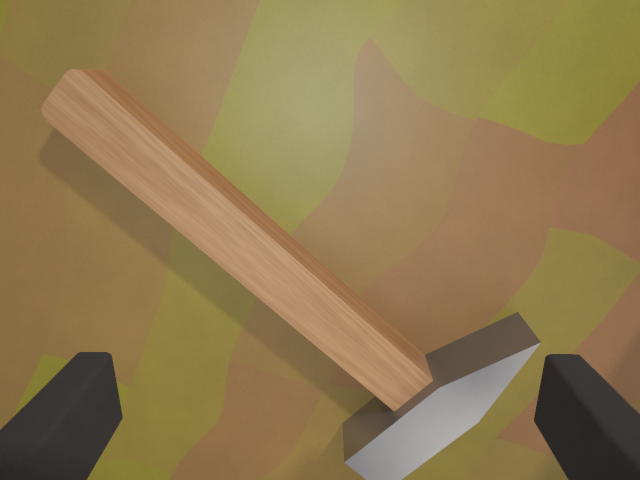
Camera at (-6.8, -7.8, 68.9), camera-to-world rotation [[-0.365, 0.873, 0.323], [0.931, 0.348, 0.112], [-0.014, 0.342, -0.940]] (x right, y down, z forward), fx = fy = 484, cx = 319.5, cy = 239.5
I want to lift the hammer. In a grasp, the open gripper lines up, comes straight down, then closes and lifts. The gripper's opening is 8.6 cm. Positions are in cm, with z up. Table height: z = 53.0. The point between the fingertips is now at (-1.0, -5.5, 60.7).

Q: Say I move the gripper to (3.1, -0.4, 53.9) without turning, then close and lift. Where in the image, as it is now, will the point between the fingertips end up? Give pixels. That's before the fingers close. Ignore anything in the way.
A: (410, 402)

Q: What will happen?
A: It's held firmly, and lifts cleanly.

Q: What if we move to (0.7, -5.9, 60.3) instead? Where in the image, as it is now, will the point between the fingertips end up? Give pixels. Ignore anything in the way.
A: (280, 434)

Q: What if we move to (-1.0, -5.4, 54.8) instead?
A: (328, 272)

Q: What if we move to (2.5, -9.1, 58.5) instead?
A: (148, 397)

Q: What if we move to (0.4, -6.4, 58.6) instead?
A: (271, 370)
